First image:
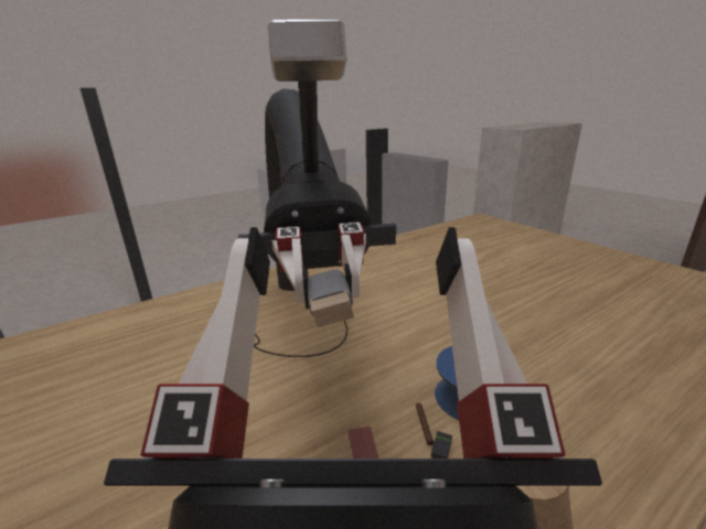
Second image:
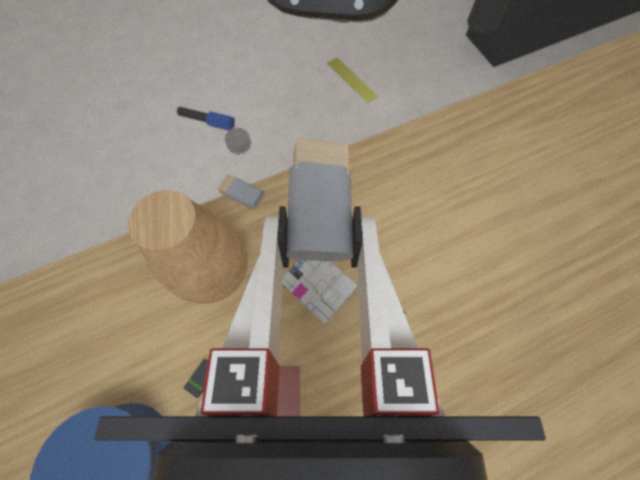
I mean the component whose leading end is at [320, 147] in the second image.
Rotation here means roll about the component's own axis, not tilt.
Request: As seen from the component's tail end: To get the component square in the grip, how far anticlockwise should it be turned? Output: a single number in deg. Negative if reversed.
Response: 11.4

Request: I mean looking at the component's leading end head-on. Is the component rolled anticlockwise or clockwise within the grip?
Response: Anticlockwise
